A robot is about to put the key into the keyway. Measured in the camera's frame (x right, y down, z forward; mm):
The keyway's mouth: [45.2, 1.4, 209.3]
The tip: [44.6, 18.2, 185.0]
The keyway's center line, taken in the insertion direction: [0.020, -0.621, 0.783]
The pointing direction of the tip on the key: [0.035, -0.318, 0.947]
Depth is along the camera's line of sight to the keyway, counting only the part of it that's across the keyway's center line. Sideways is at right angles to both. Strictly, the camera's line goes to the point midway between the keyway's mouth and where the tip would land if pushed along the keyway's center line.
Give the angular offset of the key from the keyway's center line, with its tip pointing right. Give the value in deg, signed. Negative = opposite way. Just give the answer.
-5
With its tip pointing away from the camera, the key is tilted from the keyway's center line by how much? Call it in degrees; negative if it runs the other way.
19
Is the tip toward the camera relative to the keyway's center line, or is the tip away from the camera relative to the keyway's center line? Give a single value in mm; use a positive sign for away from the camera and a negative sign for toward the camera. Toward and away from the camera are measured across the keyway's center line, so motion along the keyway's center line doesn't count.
-1.9
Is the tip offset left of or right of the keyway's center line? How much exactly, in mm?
right, 0.6 mm
